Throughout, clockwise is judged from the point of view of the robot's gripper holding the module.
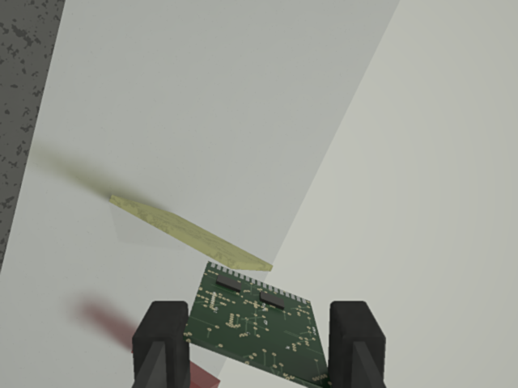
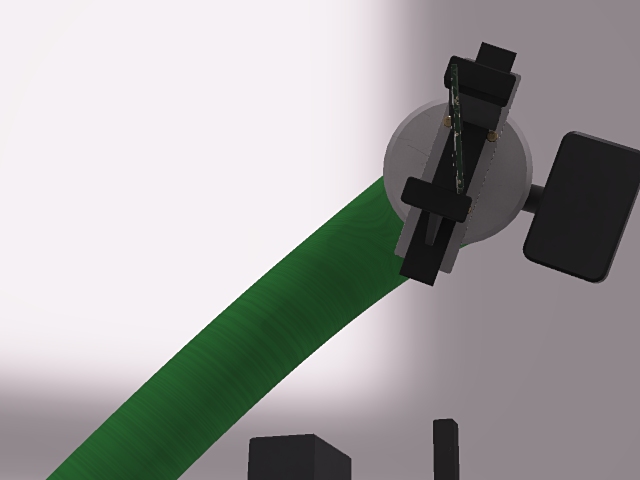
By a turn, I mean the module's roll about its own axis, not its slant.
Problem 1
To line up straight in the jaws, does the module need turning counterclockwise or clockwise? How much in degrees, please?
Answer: Counterclockwise, 23°

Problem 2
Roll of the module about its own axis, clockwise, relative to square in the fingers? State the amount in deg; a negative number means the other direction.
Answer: 23

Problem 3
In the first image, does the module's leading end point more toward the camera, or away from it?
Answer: Away
